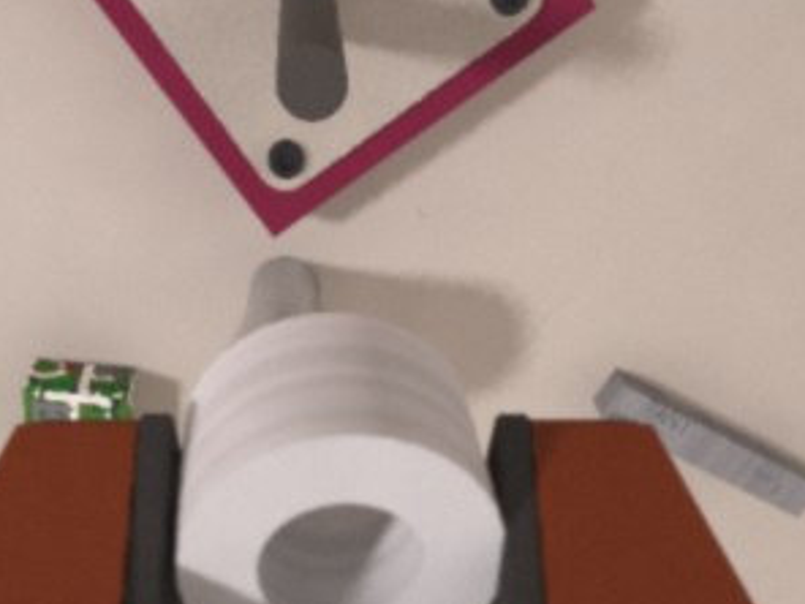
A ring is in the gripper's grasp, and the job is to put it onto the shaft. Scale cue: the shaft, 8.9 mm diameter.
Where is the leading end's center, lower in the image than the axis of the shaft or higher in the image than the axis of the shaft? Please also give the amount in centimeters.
0.1 cm lower

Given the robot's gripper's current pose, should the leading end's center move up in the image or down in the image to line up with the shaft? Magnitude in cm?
0.1 cm up

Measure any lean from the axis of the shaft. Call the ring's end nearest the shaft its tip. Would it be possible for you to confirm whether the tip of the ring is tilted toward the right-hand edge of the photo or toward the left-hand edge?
It is tilted toward the left-hand edge.

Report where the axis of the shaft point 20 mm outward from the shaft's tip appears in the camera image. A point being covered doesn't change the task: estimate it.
(314, 129)

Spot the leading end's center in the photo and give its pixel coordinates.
(327, 438)

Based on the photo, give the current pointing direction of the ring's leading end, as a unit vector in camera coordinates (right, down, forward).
[-0.07, -0.68, 0.73]

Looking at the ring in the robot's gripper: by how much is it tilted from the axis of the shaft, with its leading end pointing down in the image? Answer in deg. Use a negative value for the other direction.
-6

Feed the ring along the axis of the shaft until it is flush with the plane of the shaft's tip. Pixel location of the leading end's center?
(311, 95)

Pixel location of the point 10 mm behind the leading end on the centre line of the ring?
(339, 543)

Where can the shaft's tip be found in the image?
(312, 83)

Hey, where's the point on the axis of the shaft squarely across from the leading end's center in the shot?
(328, 419)

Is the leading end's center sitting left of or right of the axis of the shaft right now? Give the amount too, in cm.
0.0 cm

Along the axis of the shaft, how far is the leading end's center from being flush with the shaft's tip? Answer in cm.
Can't tell exactly when looking along the axis: roughly 7.1 to 8.7 cm. A side view would help.
